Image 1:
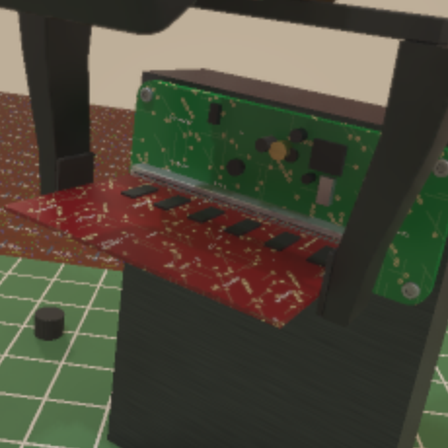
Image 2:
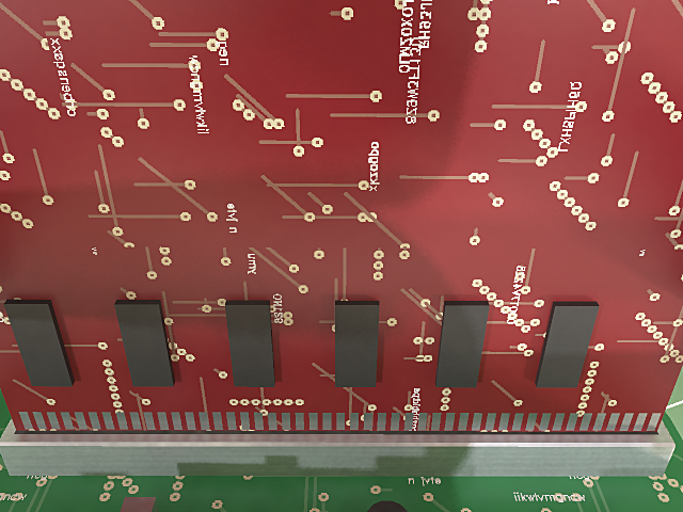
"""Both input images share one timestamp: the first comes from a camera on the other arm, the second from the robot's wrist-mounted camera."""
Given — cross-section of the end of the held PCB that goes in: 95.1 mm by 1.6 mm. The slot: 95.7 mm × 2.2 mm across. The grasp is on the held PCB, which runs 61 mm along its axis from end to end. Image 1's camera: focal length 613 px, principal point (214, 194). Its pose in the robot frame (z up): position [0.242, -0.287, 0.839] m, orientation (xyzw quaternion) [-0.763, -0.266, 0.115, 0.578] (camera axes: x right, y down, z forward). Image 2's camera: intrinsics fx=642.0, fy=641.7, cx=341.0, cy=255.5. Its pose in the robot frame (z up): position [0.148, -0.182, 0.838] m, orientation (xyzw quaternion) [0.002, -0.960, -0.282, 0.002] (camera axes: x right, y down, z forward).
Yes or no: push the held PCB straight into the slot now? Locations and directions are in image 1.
Yes. It's lined up and straight, so slide it straight in.
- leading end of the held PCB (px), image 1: (239, 209)
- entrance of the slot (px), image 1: (239, 209)
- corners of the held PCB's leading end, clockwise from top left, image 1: (139, 173), (362, 248), (361, 252), (138, 177)
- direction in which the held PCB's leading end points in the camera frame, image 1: [0.54, -0.19, 0.82]
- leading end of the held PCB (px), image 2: (337, 427)
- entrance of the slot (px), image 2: (337, 428)
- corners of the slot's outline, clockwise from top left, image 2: (32, 422), (640, 423), (646, 434), (26, 433)
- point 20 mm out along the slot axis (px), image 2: (337, 324)
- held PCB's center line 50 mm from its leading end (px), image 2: (338, 102)
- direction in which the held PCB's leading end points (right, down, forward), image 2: [-0.01, 0.84, 0.54]
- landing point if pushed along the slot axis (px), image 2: (337, 428)
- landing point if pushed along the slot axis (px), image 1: (239, 209)
